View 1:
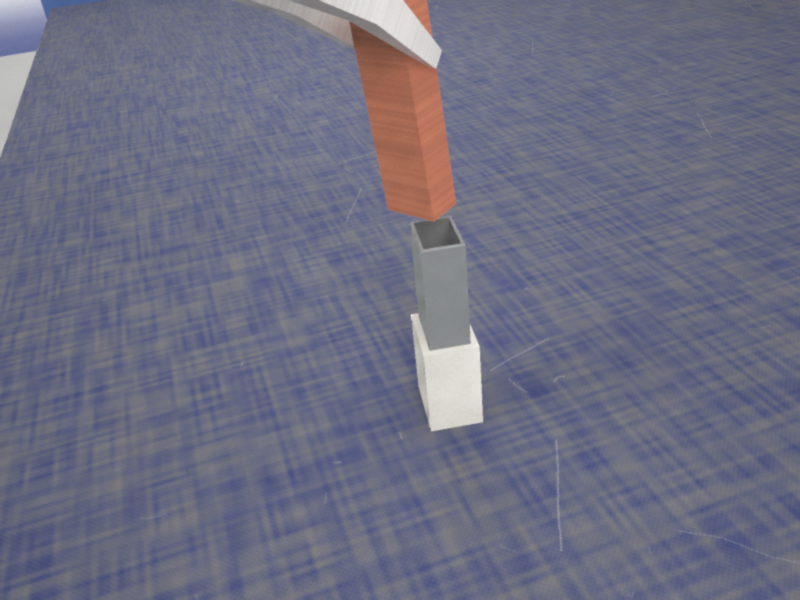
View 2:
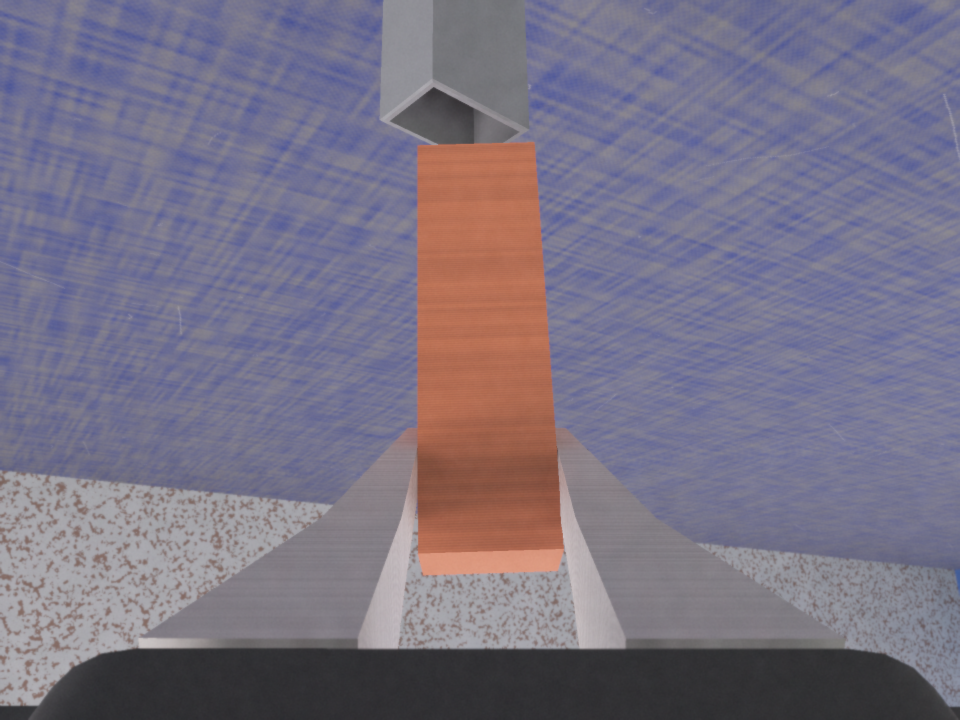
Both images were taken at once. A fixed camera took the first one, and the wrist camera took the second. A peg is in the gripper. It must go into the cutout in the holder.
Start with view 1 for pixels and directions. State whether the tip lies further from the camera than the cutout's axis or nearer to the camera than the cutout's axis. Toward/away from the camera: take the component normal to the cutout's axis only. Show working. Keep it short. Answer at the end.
View 1: tip at [421, 206], cutout at [436, 232]
View 2: tip at [476, 166], cutout at [455, 126]
Let g be the gap along the axis, d the offset away from view 1's camera, and s the offset to the right in view 1
s ≈ -4.4 mm
In view 1 it looks 9.6 mm out along the axis: 0.89 g + 0.46 d = 9.6
In view 2 it looks 3.8 mm across the axis (right is positive): 0.67 d - 0.75 s = 3.8
Solving: g = 10.4 mm, d = 0.7 mm
Final answer: Further
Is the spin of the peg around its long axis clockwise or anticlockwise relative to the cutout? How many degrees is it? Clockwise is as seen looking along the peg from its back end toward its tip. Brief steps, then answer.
Across its tip, its midline runs from [399, 201] to [445, 212]
Matched to the cutout, that would run from [416, 193] to [427, 220]
So it's rolled about 41° anticlockwise
Final answer: 41° anticlockwise
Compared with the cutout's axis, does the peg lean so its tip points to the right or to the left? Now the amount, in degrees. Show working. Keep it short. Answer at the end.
Tip at [421, 206]
50 mm back along its center line: [397, 68]
If it were straight, that would be at [409, 63]
The difference has a component of 12.0 px to the left
At about 3.17 px/mm, that's 12.0 / 3.17 = 3.8 mm
Its back end leans asin(3.8 / 50) = 4° that way, so its tip points to the right
Final answer: 4° right
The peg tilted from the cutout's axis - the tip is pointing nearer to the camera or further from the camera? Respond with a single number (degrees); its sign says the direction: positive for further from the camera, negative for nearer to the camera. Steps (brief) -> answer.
Tip at [421, 206]
50 mm back along its center line: [397, 68]
If it were straight, that would be at [409, 63]
The difference has a component of 2.6 px nearer to the camera
At about 0.87 px/mm, that's 2.6 / 0.87 = 3.0 mm
Its back end leans asin(3.0 / 50) = 3° that way, so its tip points further from the camera
Final answer: 3
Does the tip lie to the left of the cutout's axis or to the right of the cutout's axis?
Left
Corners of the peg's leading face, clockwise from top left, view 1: [387, 209], [410, 192], [456, 203], [433, 221]
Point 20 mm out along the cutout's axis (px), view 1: [432, 181]
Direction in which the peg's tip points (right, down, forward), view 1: [0.16, 0.80, 0.58]
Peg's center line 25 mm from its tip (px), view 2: [480, 283]
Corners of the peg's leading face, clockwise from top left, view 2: [417, 145], [534, 142], [531, 186], [421, 190]
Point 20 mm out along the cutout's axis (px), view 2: [455, 219]
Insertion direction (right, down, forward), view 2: [-0.01, -0.93, 0.36]
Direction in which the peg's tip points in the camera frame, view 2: [-0.03, -0.90, 0.44]
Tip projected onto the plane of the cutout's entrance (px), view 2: [475, 119]
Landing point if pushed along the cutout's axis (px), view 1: [424, 232]
